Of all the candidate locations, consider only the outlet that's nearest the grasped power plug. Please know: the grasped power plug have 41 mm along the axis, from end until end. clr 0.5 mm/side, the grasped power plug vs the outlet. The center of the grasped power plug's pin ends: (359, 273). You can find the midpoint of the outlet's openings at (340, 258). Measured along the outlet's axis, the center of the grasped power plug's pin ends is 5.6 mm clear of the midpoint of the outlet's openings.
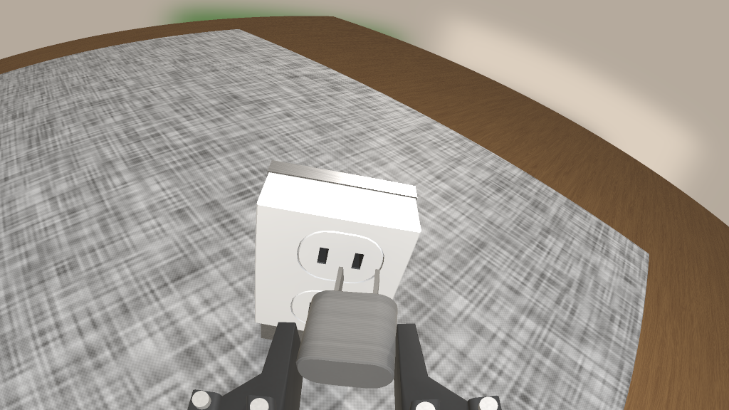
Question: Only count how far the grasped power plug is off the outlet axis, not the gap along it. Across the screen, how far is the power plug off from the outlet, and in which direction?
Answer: 7 mm to the right
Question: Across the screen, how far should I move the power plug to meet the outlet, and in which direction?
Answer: 7 mm to the left
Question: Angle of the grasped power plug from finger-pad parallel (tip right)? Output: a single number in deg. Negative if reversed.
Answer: 5.2
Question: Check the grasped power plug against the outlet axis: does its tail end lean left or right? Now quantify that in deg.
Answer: 5.3 degrees left
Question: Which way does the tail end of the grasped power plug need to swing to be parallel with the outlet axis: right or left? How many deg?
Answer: 5.3 degrees right
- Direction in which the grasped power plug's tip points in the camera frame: [0.10, -0.57, 0.81]
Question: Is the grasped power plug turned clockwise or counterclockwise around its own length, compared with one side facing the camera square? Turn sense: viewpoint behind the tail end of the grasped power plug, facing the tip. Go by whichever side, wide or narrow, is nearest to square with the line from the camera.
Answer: Counterclockwise
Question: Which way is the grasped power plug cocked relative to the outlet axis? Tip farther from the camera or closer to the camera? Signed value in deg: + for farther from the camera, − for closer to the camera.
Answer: 1.3
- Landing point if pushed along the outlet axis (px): (359, 262)
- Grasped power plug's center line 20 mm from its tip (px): (352, 318)
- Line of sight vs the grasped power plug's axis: 46.0 degrees
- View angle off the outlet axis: 45.1 degrees
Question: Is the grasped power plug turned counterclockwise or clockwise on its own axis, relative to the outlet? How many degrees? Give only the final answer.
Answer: 12.4 degrees counterclockwise
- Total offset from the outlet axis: 7 mm
